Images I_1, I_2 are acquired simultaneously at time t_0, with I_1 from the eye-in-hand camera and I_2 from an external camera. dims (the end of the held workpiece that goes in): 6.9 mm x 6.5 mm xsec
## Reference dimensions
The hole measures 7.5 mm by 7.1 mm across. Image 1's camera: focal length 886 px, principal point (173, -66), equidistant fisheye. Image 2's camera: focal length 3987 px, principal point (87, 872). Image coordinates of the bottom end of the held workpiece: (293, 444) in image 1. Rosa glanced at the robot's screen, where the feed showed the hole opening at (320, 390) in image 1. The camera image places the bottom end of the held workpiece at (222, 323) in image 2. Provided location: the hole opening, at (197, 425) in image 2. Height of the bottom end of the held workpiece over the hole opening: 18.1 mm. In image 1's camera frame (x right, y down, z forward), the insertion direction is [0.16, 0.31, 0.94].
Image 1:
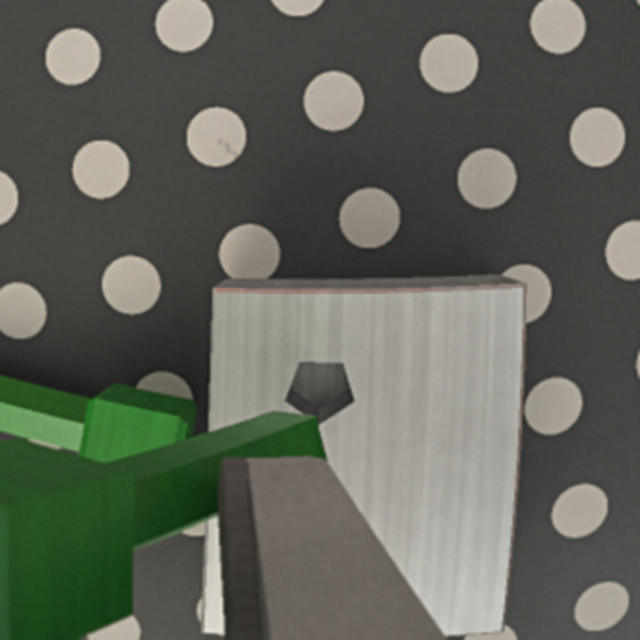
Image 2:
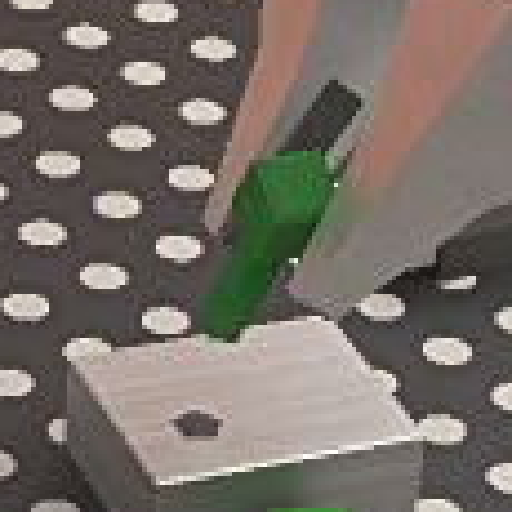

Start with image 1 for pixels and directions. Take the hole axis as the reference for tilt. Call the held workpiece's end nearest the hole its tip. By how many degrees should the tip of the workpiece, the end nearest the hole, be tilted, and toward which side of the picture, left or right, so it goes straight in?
29° to the left

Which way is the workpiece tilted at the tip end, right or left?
Right

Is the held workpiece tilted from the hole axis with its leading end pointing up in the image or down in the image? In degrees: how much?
0 deg

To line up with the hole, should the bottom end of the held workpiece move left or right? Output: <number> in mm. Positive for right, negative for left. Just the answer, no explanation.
+2

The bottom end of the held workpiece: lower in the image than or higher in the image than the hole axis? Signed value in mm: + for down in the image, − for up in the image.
+1

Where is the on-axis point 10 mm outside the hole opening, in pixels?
(319, 410)

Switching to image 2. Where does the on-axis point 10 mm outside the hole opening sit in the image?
(203, 366)

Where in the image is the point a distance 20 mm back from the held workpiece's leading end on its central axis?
(263, 250)

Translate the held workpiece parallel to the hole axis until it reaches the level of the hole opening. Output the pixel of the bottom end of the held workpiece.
(212, 431)

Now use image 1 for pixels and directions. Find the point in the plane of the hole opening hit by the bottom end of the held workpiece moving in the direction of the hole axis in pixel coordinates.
(299, 402)
